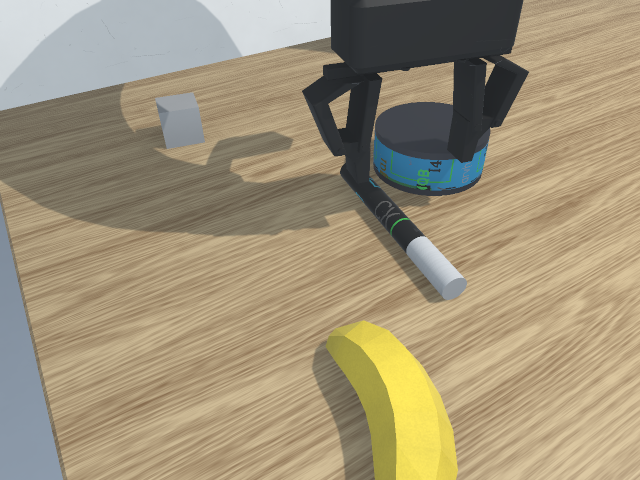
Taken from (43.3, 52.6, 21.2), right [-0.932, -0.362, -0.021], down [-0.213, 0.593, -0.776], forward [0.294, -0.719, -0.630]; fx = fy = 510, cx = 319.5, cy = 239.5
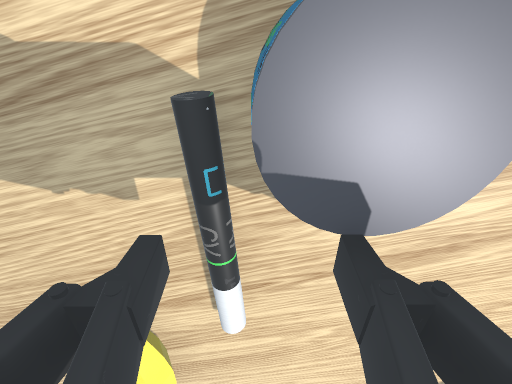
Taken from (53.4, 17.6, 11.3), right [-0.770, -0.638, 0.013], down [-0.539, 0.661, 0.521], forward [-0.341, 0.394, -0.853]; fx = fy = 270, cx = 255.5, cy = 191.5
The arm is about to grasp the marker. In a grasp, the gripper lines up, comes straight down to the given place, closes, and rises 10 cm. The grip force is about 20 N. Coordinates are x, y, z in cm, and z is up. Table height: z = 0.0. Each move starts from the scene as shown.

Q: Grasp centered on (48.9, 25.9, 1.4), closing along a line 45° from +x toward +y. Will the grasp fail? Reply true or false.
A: true

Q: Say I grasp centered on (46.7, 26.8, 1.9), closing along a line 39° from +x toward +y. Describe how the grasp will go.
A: The fingers miss it, and close on air.

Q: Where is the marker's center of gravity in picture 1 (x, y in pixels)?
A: (394, 220)

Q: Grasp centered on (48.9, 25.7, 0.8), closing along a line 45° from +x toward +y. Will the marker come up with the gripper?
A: Yes.

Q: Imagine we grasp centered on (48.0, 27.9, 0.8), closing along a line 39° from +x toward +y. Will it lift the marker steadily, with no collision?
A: Yes

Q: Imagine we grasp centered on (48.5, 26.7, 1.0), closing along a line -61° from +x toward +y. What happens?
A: A finger hits the marker on the way in.

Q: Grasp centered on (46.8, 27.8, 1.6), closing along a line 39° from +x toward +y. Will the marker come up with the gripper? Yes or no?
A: No

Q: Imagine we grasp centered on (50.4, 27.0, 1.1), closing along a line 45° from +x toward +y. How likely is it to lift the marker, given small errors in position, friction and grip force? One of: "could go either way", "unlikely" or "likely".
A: could go either way
